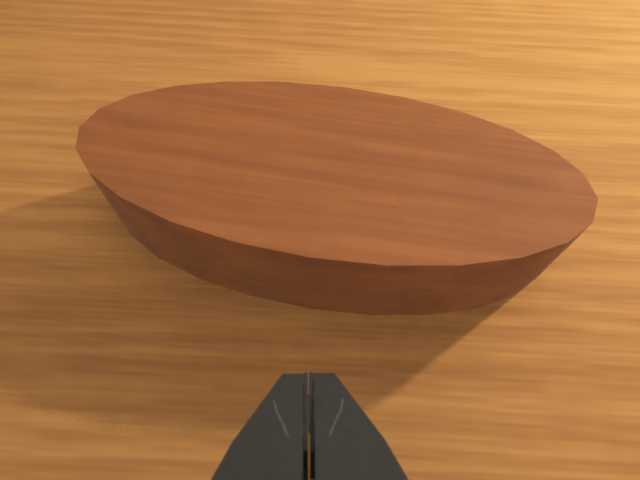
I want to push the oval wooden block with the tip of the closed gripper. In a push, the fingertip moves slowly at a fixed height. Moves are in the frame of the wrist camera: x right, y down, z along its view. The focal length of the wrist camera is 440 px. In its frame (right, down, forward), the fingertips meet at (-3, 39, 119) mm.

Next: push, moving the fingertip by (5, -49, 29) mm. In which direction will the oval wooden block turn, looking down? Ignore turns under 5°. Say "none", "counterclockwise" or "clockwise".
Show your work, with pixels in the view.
The push goes from (308, 384) to (326, 211).
In the view, it goes mostly up.
The center of mass is at (326, 196). Projected to the push's height, it's at (327, 175).
The push's line passes through the center of mass.
Pushing up, through the center of mass, slides it with almost no turn.
Answer: none
